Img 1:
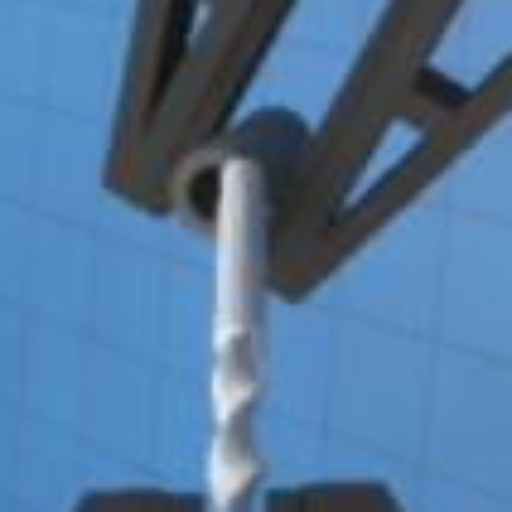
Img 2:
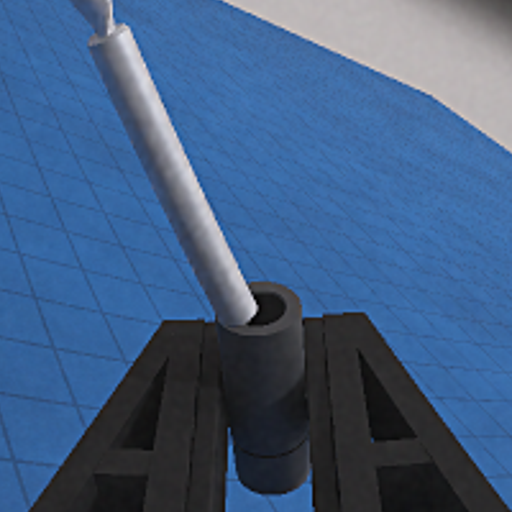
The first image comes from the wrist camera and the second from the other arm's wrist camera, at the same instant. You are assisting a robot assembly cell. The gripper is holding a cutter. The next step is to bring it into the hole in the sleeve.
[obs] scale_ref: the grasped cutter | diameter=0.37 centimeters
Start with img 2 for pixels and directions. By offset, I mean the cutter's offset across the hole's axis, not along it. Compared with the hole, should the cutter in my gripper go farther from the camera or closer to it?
It should go farther from the camera.

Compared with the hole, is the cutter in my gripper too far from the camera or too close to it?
It's too close to the camera.

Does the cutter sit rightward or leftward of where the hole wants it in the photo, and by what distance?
Leftward, 1.7 mm

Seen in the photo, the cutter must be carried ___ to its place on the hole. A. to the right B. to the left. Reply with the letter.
A

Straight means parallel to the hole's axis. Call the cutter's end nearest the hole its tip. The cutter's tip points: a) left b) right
b

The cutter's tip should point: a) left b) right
a

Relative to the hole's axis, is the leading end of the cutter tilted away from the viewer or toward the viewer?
Toward

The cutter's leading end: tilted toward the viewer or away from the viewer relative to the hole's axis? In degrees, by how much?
7° toward
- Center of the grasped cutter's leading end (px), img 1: [243, 176]
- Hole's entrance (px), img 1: [215, 194]
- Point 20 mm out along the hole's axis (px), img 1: [147, 250]
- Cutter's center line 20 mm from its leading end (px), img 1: [241, 291]
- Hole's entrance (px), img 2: [257, 307]
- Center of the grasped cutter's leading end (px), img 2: [239, 317]
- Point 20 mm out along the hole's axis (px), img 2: [242, 118]
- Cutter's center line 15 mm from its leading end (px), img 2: [171, 176]
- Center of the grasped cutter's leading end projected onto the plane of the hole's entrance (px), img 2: [241, 330]
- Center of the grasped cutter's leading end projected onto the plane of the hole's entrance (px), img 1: [247, 173]
